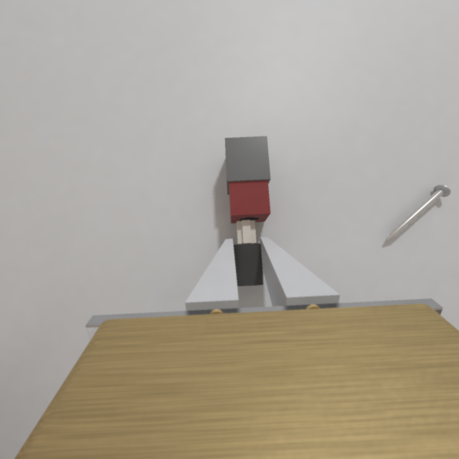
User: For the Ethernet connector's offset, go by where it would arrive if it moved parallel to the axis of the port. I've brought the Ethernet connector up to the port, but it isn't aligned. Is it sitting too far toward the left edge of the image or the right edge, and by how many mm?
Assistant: The left edge, 3 mm
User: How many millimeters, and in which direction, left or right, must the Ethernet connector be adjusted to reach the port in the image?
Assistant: 3 mm, right
